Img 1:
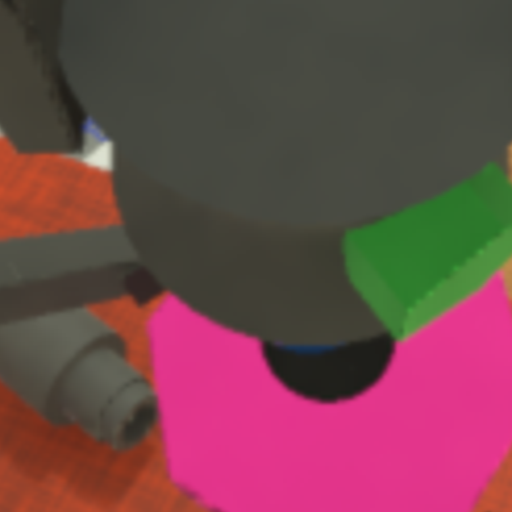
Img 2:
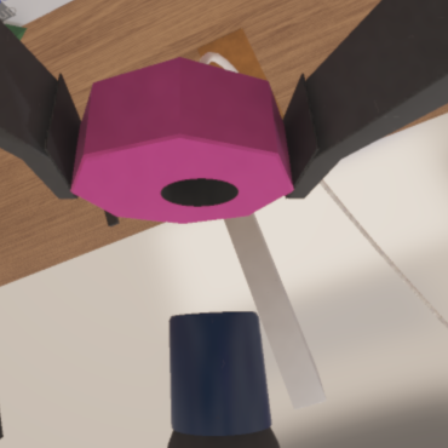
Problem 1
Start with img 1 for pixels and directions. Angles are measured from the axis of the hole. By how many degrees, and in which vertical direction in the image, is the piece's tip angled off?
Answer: 2° down
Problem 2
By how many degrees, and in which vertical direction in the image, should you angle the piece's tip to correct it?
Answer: 2° up
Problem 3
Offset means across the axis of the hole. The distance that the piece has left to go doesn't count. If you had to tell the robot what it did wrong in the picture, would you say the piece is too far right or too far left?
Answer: I'd say it's too far left.
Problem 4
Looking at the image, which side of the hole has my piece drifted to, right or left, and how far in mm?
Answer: Left, 3.5 mm
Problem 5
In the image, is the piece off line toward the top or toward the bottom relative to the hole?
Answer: Toward the top
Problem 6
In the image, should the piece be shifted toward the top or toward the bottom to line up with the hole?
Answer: Toward the bottom
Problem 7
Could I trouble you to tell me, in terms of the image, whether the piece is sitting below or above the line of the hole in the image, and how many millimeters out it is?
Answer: Above, 0.9 mm
